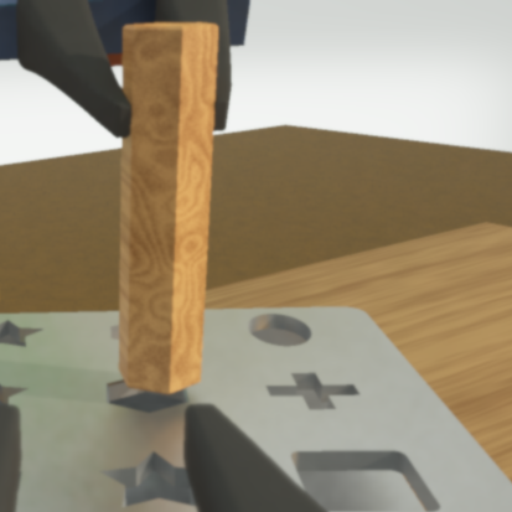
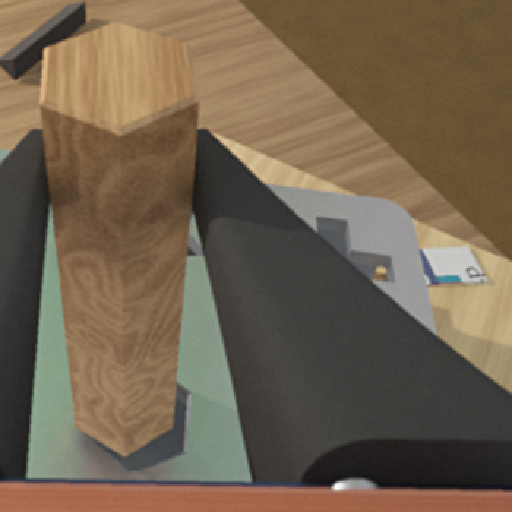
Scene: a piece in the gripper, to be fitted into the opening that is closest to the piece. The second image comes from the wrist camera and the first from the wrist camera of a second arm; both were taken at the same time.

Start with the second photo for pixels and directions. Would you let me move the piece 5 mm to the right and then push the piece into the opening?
Not yet. Turn the piece 10.4° clockwise, as seen from its back end. Then make that move, and slide it straight in.
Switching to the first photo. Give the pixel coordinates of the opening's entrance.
(146, 392)
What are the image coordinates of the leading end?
(158, 377)
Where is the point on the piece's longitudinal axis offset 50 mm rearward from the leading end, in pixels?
(162, 250)
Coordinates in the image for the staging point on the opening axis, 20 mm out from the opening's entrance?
(146, 343)
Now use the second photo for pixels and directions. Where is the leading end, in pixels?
(122, 400)
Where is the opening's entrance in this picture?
(137, 411)
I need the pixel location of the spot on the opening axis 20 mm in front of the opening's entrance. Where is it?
(139, 380)
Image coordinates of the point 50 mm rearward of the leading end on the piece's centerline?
(121, 305)
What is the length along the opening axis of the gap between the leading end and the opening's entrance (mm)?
6 mm
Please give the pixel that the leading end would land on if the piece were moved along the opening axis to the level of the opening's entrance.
(122, 409)
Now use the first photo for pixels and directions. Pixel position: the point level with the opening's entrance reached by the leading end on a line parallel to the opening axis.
(158, 391)
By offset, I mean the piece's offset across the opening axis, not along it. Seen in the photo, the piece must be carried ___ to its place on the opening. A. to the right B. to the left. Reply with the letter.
B
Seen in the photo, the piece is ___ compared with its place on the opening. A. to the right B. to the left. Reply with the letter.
A
